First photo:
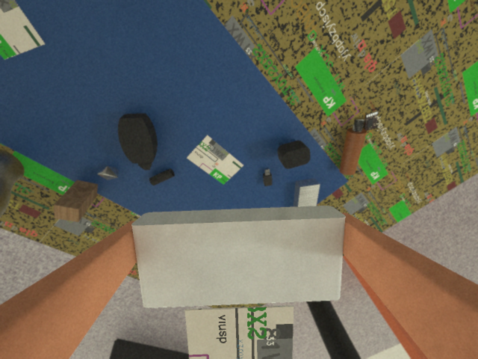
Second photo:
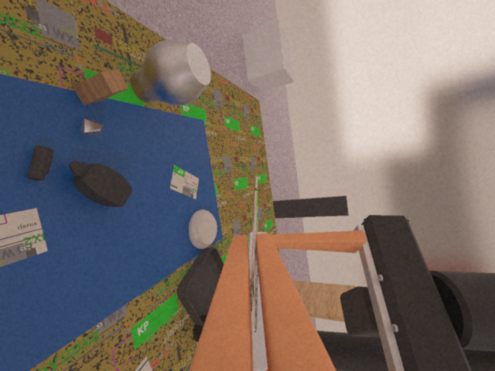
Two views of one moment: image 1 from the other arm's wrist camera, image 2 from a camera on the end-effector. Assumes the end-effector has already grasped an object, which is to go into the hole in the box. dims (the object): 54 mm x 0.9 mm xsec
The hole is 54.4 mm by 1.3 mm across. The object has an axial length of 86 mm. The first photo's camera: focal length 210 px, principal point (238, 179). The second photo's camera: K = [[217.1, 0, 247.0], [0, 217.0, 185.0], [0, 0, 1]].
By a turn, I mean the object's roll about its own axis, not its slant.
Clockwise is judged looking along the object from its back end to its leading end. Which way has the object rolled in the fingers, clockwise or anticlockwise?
Clockwise
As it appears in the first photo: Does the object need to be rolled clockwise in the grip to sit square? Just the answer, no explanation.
Yes
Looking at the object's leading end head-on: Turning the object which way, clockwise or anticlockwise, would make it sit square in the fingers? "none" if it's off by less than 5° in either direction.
Clockwise
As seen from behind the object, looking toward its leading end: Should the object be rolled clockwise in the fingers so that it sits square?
No
